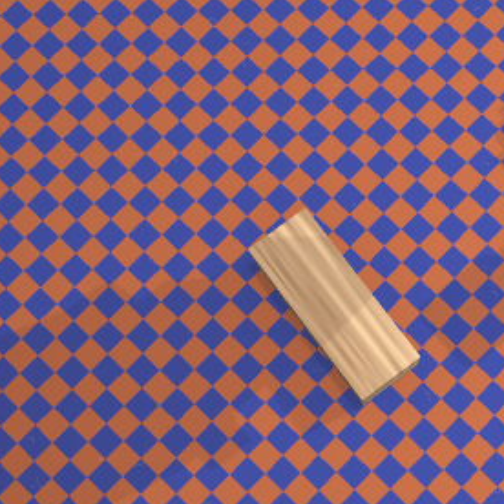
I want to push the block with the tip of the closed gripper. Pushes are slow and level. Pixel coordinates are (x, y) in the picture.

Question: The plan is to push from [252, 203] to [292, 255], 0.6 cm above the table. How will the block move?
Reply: It slides along with almost no turn.
